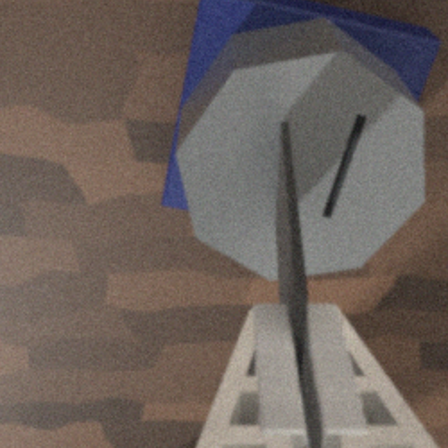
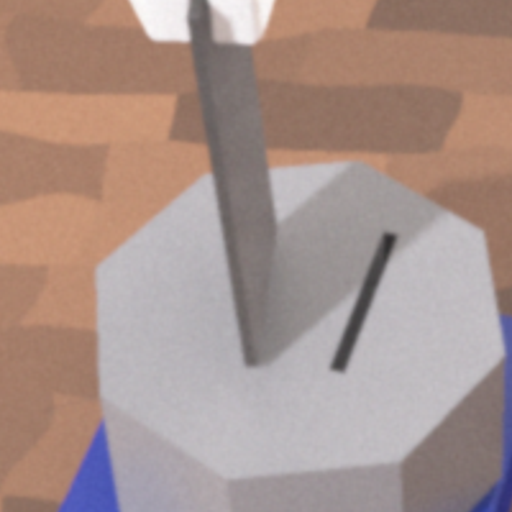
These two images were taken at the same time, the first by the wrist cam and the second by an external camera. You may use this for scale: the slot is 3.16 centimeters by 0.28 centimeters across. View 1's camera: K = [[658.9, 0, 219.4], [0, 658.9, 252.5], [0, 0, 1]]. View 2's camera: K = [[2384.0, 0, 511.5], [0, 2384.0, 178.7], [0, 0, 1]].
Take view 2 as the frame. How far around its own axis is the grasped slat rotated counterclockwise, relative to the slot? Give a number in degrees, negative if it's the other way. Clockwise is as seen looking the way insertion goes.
12

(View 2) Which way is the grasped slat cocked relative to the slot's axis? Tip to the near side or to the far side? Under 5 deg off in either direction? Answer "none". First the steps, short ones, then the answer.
If it were straight, the grasped slat would be seen about 40° from end-on
It's seen about 41° from end-on
Its tail end leans 41 - 40 = 1° to the far side, so its tip points to the near side
So: none
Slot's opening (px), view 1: (343, 168)
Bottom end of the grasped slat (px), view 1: (281, 174)
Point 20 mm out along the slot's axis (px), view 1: (356, 203)
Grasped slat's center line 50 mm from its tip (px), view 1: (289, 278)
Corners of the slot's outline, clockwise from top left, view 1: (357, 114), (367, 116), (331, 218), (321, 216)
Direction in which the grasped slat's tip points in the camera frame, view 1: [0.04, -0.54, 0.84]
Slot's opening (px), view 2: (364, 300)
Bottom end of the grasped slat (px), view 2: (261, 296)
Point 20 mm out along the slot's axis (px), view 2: (361, 220)
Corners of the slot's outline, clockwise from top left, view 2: (383, 231), (398, 234), (344, 373), (328, 369)
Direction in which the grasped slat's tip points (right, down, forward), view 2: [0.03, 0.69, 0.72]
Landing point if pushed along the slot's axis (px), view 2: (262, 301)
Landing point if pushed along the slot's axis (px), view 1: (281, 172)
